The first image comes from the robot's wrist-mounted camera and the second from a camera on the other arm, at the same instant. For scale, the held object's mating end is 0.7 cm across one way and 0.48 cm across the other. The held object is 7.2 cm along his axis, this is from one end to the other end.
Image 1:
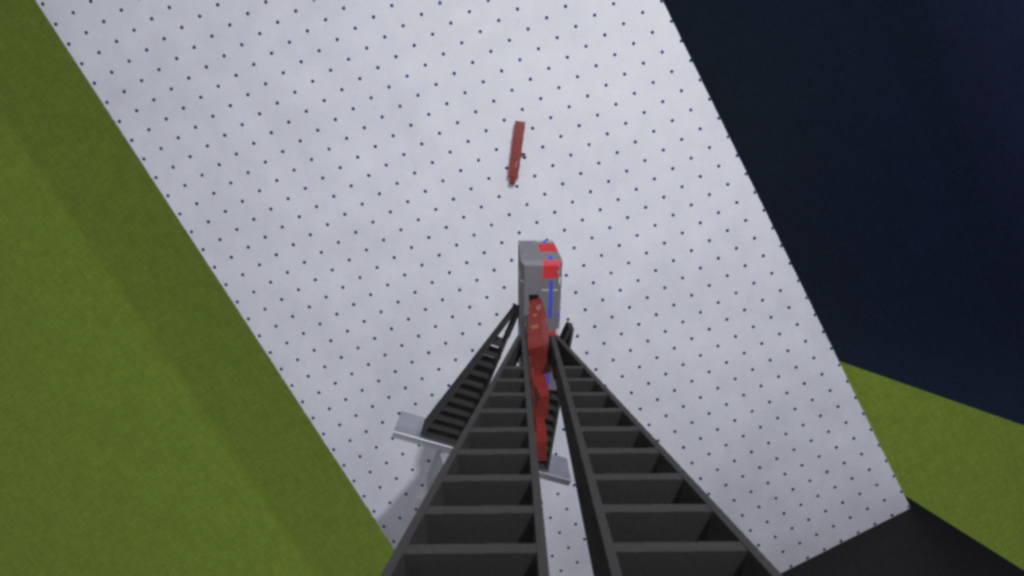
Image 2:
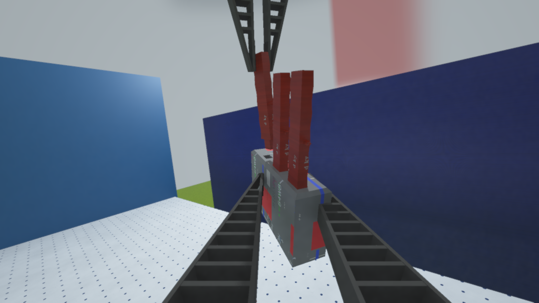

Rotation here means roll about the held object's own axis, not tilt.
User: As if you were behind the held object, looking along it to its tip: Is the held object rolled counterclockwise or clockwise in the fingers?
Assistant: Counterclockwise
